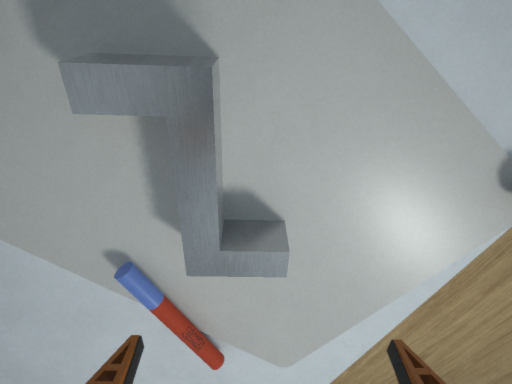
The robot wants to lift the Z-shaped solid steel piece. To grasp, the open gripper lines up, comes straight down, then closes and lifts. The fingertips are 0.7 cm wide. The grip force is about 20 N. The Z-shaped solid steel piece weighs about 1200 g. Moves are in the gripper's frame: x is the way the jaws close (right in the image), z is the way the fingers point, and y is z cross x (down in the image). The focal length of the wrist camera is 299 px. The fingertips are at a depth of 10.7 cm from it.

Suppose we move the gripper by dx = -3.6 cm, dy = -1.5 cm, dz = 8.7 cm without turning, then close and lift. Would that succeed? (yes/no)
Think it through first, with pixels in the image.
Open fingertips: (122, 181) and (276, 186)
Their height above the table: 2.2 cm
Way in: clear.
The fingers overlap it by 1.0 cm from their tips.
Width at the pads: 2.2 cm
Once gripped, the pads press on it head-on.
Weight: about 1200 g
Center of mass: (200, 178), 0.0 cm horizontally from the middle of where it's gripped
The pads can hold that.
Answer: yes

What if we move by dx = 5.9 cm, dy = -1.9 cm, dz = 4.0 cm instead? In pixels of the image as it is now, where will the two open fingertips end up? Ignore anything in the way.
(299, 232) and (494, 237)

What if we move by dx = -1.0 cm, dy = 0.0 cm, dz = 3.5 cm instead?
(144, 267) and (337, 272)

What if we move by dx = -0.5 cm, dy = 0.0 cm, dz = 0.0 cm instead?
(127, 340) and (373, 344)

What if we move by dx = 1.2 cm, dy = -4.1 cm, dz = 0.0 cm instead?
(162, 256) and (465, 263)

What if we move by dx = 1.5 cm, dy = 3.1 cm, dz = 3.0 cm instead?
(202, 320) and (378, 323)

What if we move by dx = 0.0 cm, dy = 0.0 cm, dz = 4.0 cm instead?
(169, 259) and (355, 263)

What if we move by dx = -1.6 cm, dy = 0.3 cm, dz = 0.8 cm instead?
(108, 325) and (337, 329)
